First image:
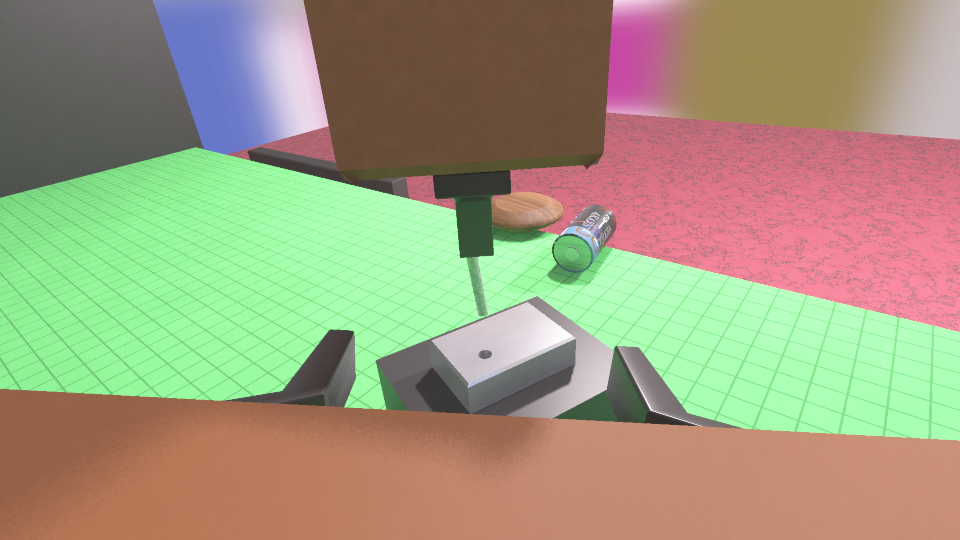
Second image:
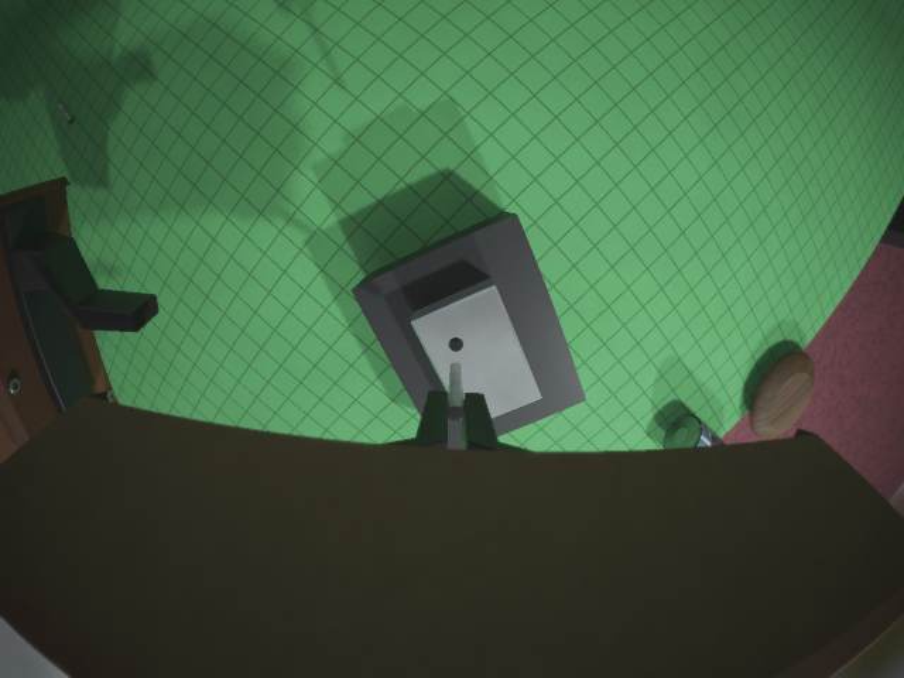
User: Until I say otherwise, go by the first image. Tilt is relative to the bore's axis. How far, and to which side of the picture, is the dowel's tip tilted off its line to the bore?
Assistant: 5° to the right
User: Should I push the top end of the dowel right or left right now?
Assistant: Right
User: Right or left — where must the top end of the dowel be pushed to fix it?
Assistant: It must be pushed to the right.
